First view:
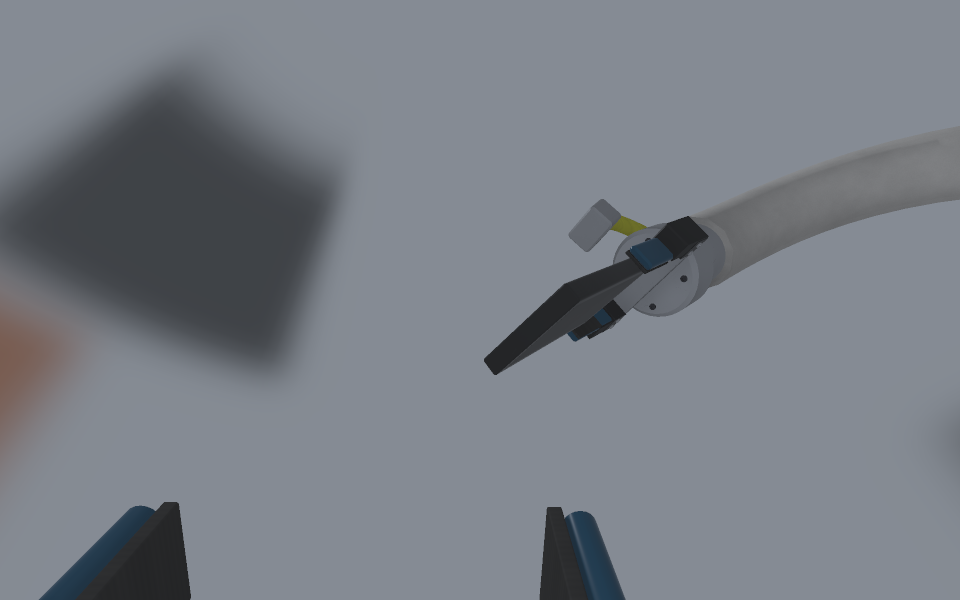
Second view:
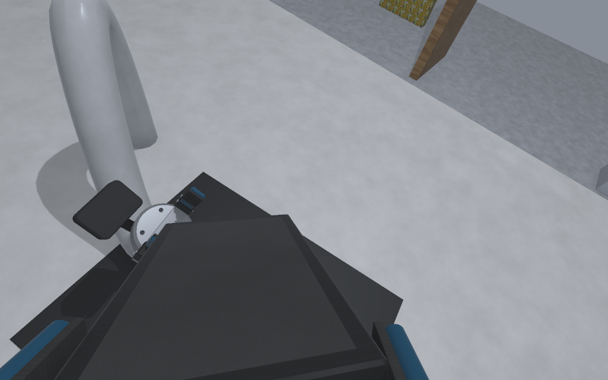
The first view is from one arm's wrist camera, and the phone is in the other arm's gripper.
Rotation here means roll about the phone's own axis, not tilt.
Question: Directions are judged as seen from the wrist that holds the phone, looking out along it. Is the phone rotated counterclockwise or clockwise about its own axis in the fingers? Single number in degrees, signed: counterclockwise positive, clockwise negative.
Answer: 3
